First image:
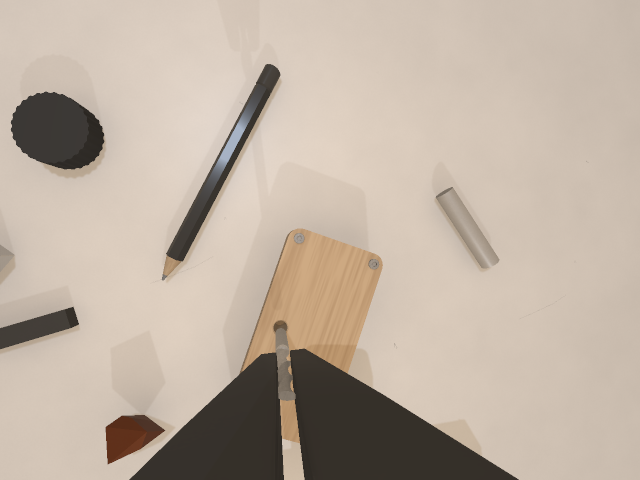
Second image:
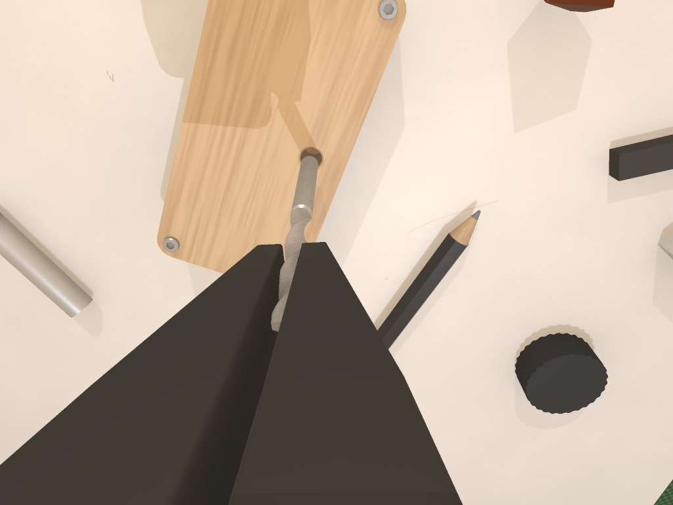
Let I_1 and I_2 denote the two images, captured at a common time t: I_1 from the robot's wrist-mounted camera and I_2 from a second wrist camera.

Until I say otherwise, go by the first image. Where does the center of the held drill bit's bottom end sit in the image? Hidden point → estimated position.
(280, 333)
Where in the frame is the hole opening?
(280, 327)
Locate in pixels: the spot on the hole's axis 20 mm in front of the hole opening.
(281, 340)
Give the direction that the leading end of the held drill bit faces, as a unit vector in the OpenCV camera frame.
[-0.12, 0.09, 0.99]
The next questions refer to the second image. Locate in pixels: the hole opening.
(310, 159)
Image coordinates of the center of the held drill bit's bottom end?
(309, 163)
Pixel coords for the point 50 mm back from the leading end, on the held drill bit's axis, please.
(296, 250)
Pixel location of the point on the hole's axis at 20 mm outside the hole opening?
(306, 179)
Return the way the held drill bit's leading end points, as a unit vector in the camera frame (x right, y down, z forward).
[0.01, -0.54, 0.84]
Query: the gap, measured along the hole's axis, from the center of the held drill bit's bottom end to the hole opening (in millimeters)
7.1 mm
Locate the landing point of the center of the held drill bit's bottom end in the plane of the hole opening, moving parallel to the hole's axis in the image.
(311, 157)
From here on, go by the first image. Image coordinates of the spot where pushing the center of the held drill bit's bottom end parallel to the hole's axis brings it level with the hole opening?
(280, 329)
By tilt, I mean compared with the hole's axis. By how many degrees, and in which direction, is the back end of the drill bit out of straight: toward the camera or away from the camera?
5°, toward the camera
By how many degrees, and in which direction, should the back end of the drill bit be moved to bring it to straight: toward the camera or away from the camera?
5°, away from the camera
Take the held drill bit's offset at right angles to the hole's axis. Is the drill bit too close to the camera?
No.
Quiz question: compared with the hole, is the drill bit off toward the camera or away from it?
Away from it
